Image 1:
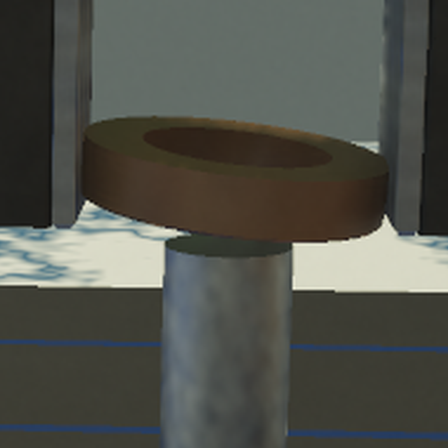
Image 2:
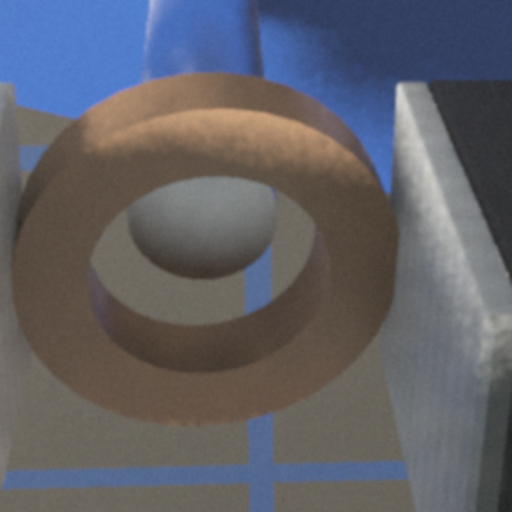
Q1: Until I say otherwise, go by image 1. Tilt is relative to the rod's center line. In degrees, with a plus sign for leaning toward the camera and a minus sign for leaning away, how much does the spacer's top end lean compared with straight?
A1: +1.5°

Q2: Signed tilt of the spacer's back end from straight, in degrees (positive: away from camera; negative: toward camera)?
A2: -1.5°

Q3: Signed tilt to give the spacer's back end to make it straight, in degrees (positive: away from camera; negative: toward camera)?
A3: +1.5°

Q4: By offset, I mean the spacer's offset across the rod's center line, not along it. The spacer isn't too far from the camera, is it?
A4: Yes, it is.

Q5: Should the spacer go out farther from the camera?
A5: No

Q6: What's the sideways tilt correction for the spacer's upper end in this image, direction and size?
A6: Left, 5.5°

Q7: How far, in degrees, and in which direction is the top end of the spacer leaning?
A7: 5.5° to the right

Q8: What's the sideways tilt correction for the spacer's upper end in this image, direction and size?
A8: Left, 5.5°
